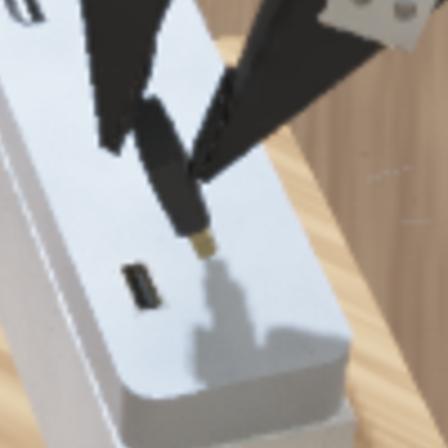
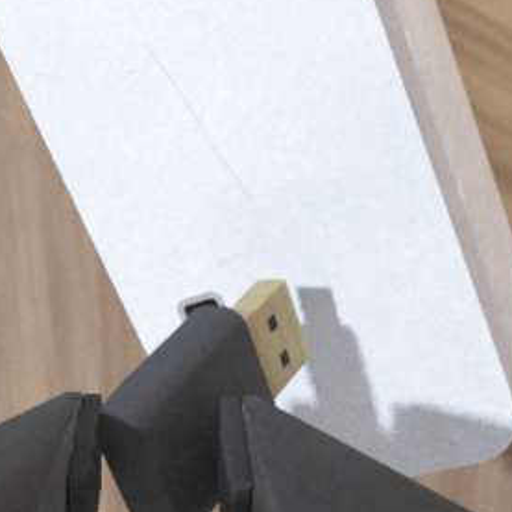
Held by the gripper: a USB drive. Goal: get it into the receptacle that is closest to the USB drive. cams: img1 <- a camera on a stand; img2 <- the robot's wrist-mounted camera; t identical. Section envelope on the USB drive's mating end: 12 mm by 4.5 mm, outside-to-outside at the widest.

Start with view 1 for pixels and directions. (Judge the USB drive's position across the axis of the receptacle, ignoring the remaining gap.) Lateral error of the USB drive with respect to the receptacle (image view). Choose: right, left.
Right
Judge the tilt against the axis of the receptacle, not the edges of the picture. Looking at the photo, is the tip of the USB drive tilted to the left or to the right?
To the right.
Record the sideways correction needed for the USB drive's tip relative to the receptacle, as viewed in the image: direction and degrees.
Left, 19°
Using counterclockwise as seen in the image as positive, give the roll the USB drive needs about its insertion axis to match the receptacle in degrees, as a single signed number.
5
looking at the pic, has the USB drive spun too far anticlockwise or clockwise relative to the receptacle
clockwise
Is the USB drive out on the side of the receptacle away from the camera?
Yes
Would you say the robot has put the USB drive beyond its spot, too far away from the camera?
Yes
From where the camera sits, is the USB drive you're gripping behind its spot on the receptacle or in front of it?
Behind
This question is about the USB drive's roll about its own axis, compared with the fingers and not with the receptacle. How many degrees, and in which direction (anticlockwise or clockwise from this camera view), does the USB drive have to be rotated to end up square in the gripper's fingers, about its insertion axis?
25°, clockwise
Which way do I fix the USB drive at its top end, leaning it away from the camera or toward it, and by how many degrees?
Away from the camera, 9°
